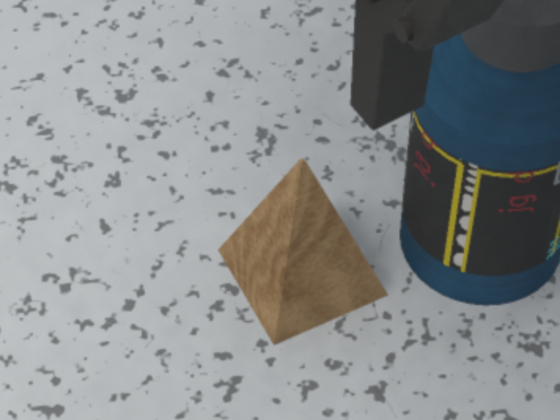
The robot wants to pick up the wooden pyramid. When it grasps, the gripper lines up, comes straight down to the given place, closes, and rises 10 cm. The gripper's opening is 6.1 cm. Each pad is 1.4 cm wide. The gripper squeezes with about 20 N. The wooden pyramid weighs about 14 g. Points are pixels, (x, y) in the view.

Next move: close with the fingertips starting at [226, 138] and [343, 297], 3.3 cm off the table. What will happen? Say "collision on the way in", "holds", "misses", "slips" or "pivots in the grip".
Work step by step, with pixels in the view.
Way in: clear.
The fingers overlap it by 1.8 cm from their tips.
Width at the pads: 1.3 cm
Once gripped, the pads press on it about 20° from head-on.
Weight: about 14 g
Center of mass: [302, 245], 0.3 cm horizontally from the middle of where it's gripped
The pads can hold that.
Answer: holds
